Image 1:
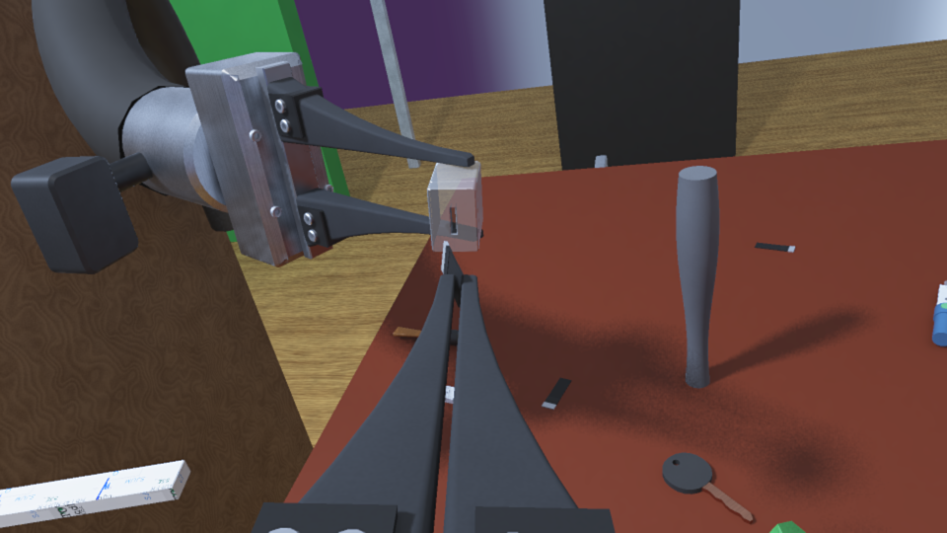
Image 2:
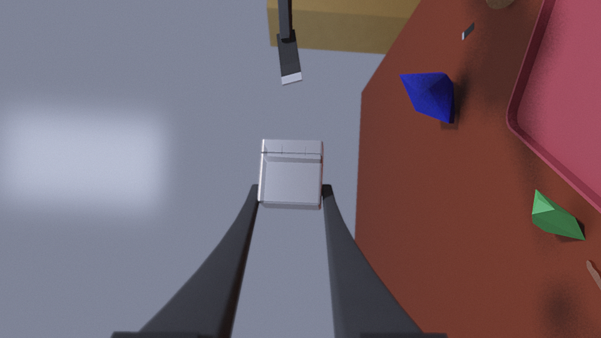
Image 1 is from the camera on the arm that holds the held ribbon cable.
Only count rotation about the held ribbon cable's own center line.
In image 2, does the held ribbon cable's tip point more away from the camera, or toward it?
Toward
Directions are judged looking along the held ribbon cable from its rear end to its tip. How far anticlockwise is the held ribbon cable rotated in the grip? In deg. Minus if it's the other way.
-5
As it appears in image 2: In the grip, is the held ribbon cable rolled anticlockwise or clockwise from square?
Anticlockwise
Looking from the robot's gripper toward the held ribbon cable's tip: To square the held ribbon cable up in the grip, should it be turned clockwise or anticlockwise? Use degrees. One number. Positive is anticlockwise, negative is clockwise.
+5
